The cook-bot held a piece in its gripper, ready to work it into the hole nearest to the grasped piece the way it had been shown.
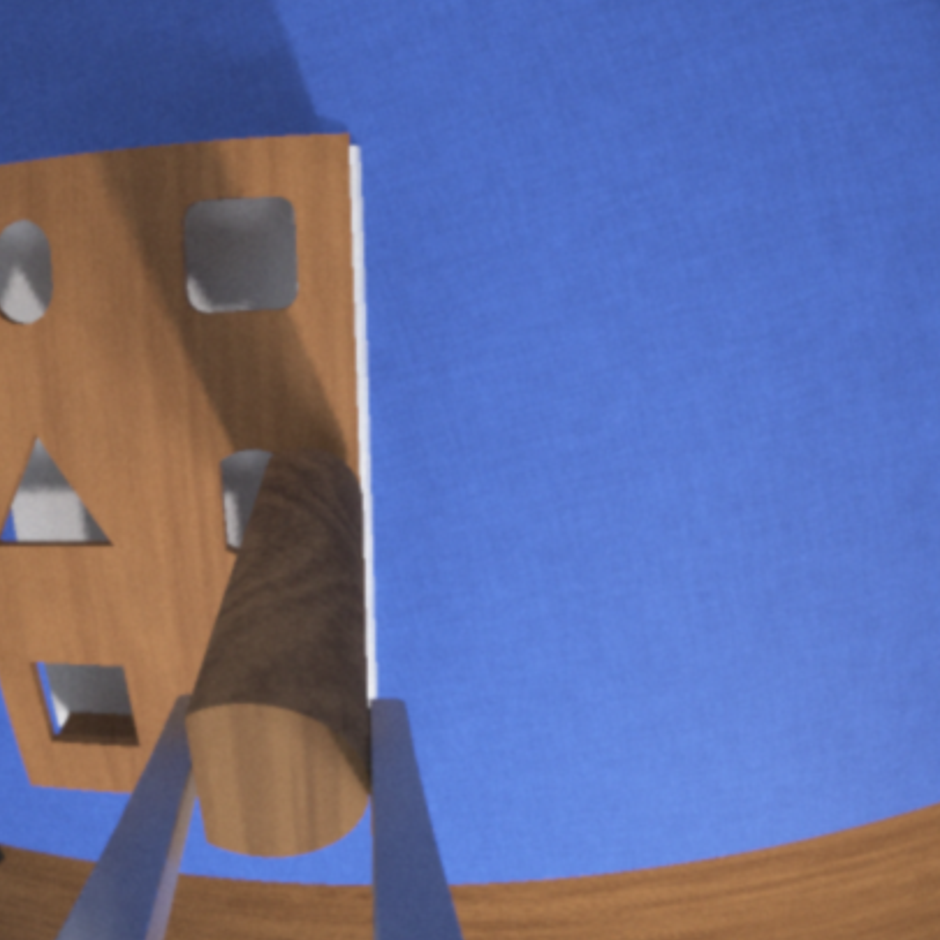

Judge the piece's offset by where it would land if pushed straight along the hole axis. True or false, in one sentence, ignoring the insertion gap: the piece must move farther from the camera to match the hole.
True, it must move farther from the camera.
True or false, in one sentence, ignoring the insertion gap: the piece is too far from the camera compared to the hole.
False, it is not too far from the camera.
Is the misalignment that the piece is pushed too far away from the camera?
No
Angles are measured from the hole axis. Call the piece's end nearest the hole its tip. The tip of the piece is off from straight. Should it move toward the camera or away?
away
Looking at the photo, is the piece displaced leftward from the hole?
No
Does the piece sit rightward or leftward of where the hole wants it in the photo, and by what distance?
Rightward, 13 mm
